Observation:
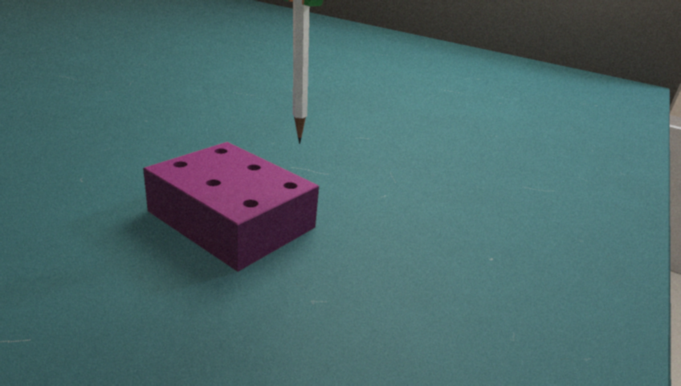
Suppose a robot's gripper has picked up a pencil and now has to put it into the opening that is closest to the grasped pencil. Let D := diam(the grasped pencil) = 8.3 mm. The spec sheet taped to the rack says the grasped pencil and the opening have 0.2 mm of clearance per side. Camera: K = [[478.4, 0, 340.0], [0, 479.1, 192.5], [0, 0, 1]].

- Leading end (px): (299, 143)
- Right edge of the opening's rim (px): (297, 186)
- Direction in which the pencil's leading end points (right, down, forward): [-0.06, 0.85, 0.53]
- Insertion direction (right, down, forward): [-0.10, 0.87, 0.48]
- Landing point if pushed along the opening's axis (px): (297, 182)
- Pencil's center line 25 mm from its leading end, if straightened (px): (302, 102)
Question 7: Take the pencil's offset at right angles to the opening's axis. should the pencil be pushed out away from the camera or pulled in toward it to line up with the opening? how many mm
pulled in toward the camera, 4.5 mm
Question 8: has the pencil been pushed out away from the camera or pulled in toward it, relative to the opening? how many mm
pushed out away from the camera, 4.5 mm
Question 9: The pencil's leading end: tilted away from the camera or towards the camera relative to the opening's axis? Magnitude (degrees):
3° away
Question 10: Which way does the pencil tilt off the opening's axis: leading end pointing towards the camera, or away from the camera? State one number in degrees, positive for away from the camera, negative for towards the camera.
3
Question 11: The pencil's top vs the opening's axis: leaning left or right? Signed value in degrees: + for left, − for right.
3
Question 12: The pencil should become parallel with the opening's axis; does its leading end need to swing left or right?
Left
